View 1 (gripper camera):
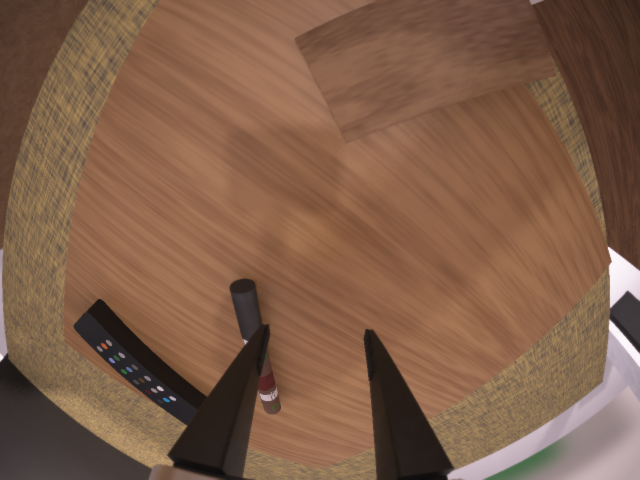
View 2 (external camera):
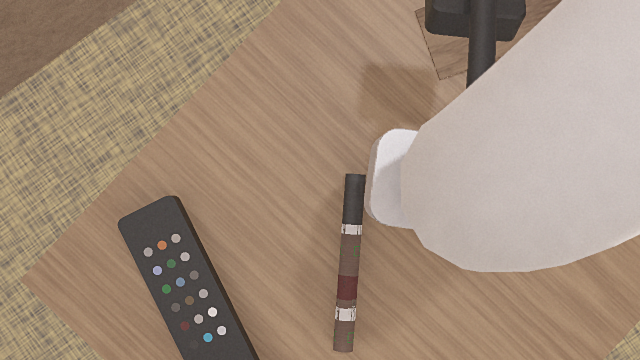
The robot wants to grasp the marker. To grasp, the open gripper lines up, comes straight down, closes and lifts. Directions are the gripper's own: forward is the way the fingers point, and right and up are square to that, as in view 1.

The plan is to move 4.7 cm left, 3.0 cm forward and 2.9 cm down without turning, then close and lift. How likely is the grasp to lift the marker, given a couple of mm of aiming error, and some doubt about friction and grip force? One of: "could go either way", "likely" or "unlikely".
could go either way

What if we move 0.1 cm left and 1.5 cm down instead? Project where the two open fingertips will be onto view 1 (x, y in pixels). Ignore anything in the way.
(270, 348) and (359, 352)

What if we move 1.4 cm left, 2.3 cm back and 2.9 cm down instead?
(241, 394) and (333, 402)
